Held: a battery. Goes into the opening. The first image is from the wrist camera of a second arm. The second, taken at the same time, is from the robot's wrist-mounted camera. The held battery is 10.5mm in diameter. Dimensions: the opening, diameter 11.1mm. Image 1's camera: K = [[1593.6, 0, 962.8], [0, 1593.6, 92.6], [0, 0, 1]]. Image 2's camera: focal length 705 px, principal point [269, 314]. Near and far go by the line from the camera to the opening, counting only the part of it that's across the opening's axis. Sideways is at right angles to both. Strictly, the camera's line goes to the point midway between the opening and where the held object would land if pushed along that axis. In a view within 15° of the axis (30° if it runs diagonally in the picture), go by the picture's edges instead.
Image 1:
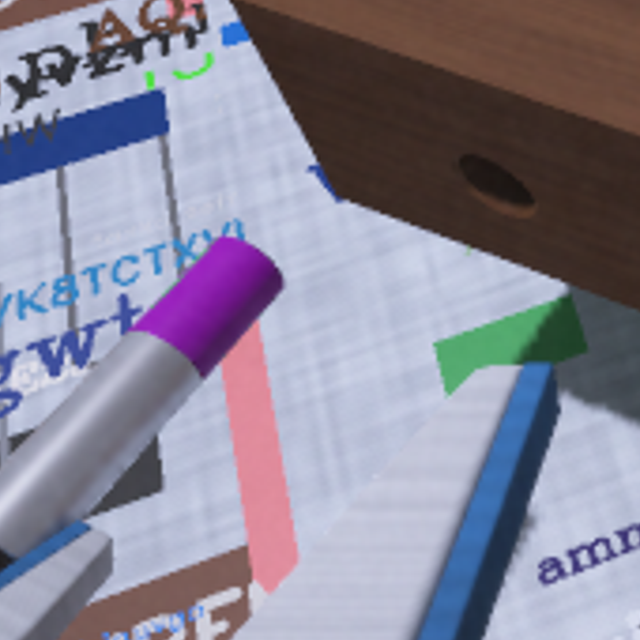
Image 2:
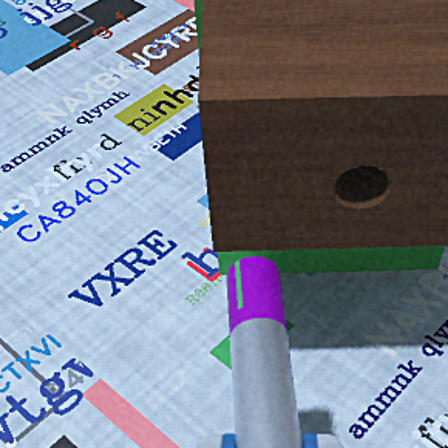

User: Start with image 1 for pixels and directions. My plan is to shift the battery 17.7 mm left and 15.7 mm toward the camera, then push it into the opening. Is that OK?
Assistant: Not yet. That move goes the wrong way. Swing the battery's back end 7° away from the camera, pivoting on its leading end. Shift the battery 17.7 mm right and 15.7 mm toward the camera. Then slide it straight in.
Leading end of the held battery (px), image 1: [250, 263]
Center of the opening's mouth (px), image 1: [494, 186]
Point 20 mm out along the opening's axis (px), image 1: [401, 308]
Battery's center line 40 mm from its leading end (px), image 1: [13, 525]
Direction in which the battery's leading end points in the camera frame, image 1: [0.35, -0.65, 0.68]
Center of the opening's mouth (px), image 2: [362, 188]
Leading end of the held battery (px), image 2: [252, 274]
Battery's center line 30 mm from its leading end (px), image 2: [264, 400]
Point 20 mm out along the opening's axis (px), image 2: [373, 260]
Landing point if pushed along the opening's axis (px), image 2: [250, 198]
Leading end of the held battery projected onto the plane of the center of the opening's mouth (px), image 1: [351, 143]
